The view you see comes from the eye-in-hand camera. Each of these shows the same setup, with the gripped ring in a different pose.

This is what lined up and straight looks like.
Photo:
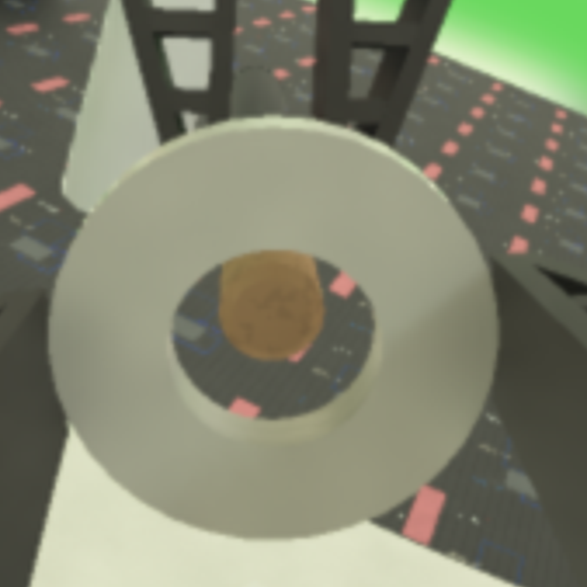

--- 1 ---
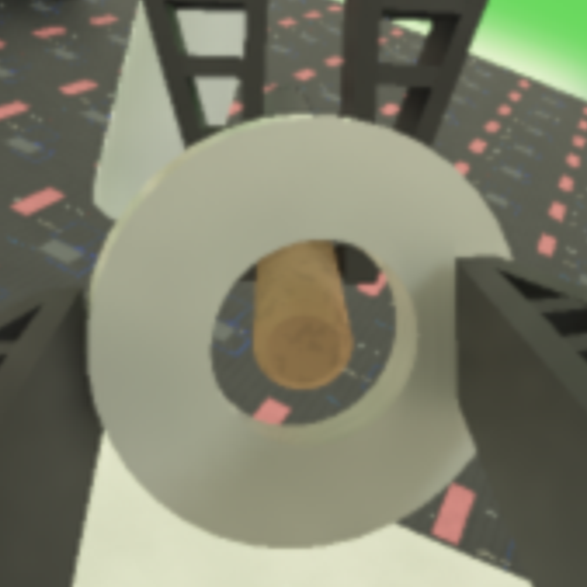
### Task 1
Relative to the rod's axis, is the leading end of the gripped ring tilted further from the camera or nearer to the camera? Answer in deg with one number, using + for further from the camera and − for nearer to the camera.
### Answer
6
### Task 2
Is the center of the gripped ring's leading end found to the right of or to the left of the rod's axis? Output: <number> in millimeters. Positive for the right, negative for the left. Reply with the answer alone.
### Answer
0
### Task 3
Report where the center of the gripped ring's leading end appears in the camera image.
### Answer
(301, 330)

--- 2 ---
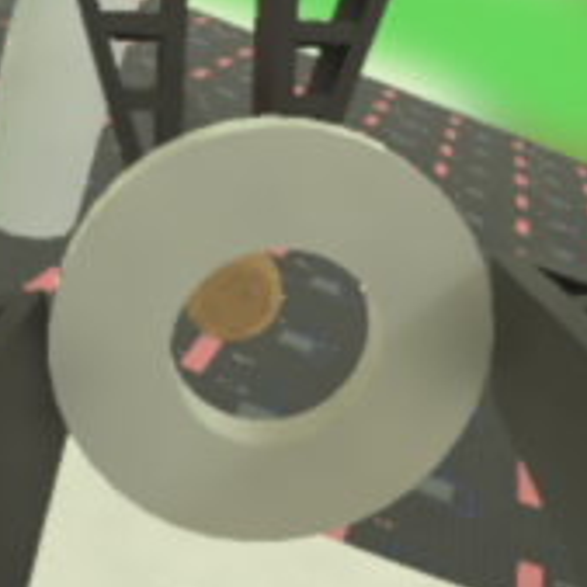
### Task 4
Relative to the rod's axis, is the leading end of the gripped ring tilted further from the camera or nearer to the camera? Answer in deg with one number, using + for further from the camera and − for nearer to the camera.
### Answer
0
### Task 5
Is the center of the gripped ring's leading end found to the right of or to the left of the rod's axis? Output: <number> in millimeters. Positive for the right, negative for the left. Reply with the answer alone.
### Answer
2
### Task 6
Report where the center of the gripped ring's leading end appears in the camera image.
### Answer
(269, 329)

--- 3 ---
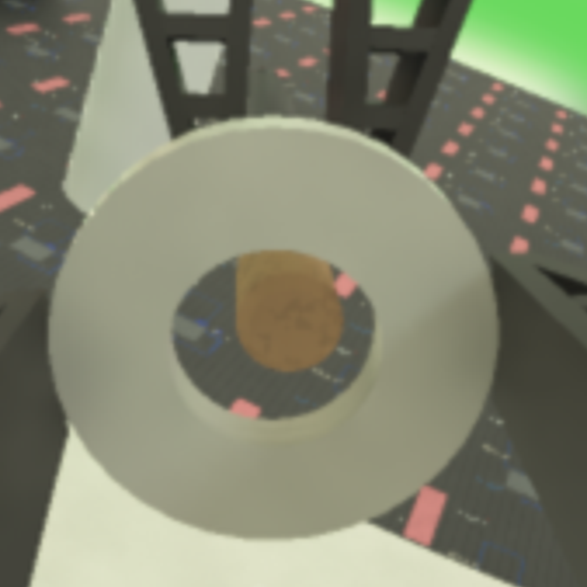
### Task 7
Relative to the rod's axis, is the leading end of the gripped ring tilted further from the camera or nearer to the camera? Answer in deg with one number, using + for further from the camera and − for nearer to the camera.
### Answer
0
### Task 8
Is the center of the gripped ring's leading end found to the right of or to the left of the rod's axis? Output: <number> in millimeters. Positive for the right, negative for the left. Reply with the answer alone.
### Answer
-2
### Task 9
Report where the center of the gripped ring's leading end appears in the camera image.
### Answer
(273, 329)

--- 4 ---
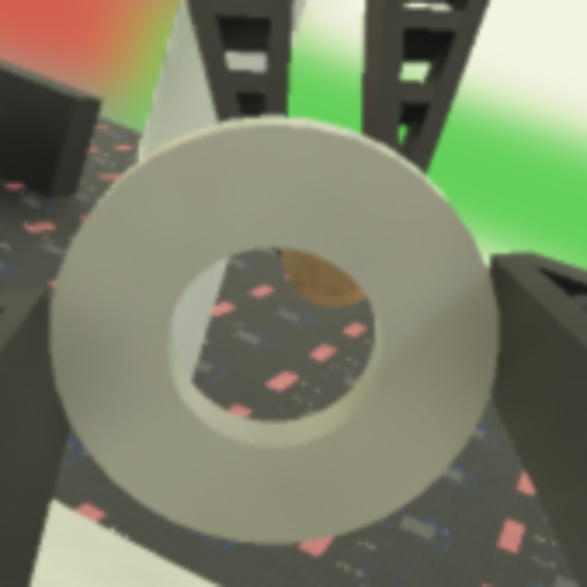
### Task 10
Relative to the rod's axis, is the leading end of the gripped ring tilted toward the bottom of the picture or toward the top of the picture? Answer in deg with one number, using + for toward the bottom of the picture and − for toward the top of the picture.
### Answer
-10
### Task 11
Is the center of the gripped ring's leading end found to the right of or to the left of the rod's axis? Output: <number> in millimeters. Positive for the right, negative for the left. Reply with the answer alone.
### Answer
-6
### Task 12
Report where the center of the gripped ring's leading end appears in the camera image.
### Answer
(274, 330)
